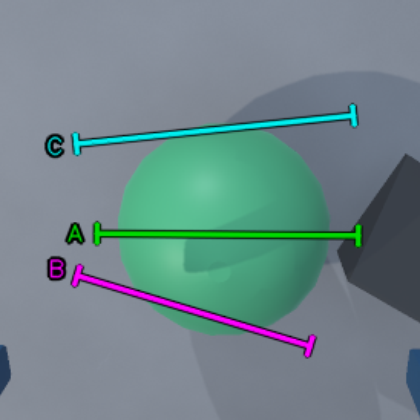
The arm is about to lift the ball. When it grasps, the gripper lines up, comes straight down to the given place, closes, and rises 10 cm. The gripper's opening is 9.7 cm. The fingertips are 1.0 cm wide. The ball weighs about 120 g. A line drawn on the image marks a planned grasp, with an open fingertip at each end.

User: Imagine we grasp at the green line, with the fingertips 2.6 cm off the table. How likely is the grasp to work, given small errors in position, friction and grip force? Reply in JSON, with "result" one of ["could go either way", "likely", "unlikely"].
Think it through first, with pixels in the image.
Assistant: Open fingertips: [97, 233] and [358, 235]
Way in: clear.
The fingers overlap it by 4.7 cm from their tips.
Width at the pads: 7.2 cm
Once gripped, the pads press on it head-on.
Weight: about 120 g
Center of mass: [224, 230], 0.5 cm horizontally from the middle of where it's gripped
The pads can hold that.
Answer: {"result": "likely"}
